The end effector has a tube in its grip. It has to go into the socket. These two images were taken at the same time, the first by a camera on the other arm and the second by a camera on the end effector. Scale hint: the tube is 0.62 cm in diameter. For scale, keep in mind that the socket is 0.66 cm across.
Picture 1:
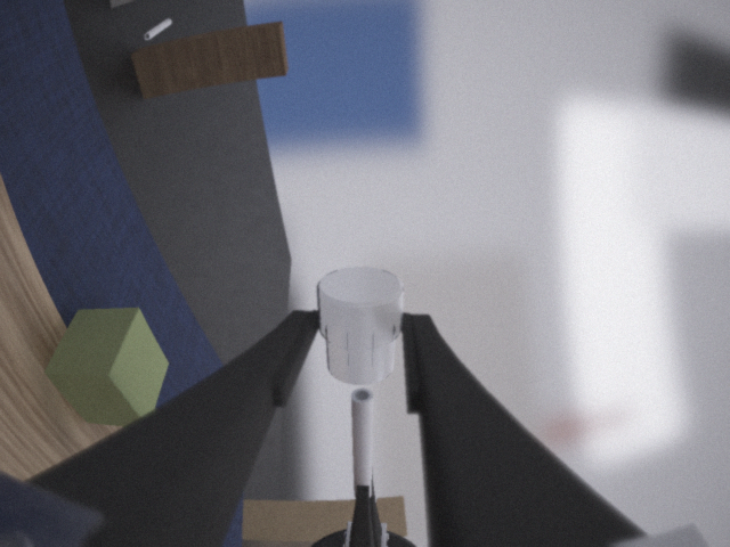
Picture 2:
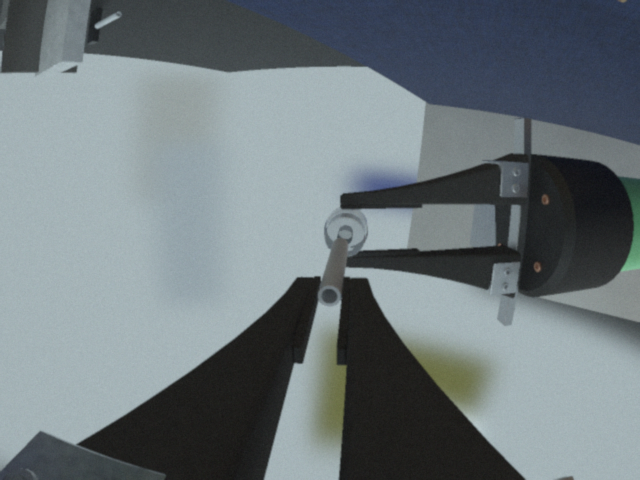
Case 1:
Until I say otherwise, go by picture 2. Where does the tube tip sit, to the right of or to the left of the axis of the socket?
Left
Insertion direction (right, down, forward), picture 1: [0.00, -0.91, -0.42]
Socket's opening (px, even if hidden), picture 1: (360, 364)
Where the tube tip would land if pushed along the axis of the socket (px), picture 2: (342, 238)
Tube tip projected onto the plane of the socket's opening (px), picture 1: (361, 362)
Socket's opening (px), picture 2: (344, 237)
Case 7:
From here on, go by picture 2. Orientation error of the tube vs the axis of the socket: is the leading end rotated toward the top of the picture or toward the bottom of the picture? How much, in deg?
0 degrees
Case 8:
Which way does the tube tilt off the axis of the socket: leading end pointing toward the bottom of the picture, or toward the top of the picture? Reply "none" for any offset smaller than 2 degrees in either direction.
none
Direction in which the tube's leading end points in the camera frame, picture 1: [0.00, -0.91, -0.42]
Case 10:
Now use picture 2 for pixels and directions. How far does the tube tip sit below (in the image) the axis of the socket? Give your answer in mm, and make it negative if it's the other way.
0.3
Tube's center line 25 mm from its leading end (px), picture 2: (336, 265)
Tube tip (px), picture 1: (362, 395)
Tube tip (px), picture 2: (340, 245)
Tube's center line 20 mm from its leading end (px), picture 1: (362, 441)
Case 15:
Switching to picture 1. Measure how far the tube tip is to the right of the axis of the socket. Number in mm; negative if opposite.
0.4
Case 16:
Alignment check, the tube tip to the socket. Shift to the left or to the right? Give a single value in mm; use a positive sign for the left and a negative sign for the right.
0.4
